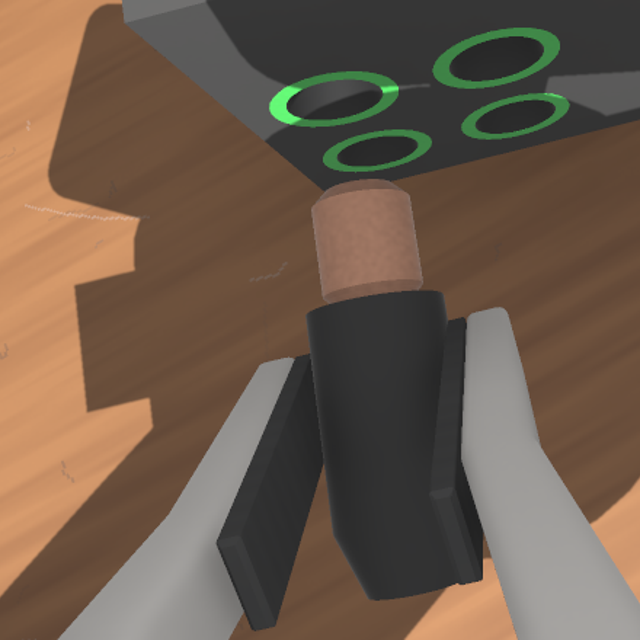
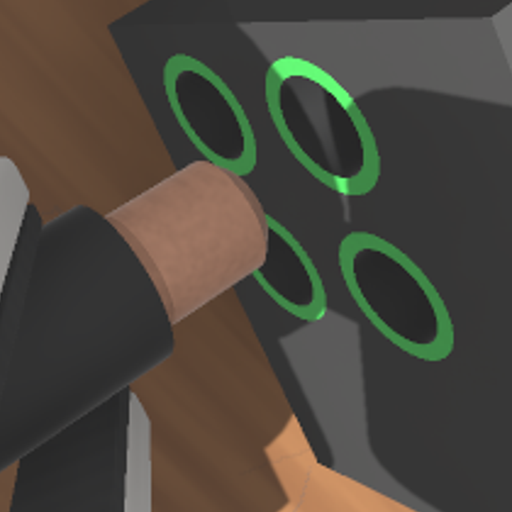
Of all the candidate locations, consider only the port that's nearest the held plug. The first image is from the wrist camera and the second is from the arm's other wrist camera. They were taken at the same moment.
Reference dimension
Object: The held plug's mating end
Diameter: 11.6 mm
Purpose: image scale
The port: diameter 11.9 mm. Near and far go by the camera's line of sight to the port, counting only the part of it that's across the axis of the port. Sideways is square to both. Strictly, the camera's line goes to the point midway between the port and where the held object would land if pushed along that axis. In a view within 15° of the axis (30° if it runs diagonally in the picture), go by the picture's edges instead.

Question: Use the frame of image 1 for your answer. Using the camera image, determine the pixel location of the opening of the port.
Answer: [335, 100]

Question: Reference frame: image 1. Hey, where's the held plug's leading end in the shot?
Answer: [358, 189]

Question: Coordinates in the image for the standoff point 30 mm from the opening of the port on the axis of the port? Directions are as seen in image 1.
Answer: [378, 338]

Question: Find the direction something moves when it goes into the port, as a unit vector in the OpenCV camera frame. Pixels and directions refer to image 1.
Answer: [-0.21, -0.94, 0.27]

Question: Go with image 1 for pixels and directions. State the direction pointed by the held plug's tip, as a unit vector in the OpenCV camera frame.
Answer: [-0.17, -0.96, 0.23]

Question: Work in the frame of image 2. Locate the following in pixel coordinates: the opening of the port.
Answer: [320, 127]

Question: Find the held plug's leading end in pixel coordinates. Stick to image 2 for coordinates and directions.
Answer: [240, 205]

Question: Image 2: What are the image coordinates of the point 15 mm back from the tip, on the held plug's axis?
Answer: [111, 287]

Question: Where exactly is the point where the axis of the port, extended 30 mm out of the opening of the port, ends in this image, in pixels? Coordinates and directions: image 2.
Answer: [81, 297]

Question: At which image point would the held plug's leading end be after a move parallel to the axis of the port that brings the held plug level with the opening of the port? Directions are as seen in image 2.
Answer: [333, 138]

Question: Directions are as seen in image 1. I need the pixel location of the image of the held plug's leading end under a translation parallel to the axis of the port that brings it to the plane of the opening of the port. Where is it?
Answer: [341, 94]

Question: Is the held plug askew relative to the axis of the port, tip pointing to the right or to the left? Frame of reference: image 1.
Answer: right

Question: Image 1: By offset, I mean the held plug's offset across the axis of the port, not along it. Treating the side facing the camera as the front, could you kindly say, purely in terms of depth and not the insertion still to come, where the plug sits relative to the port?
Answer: In front of it

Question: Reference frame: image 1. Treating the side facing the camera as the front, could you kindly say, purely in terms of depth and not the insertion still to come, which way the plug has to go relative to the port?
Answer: Toward the back

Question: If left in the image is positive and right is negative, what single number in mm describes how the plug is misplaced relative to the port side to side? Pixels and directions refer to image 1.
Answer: -1 mm

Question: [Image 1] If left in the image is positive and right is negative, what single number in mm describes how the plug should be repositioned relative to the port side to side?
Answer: +1 mm

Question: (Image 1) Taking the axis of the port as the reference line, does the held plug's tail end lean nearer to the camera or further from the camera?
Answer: further

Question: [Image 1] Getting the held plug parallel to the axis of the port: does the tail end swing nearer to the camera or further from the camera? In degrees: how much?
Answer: 2° nearer
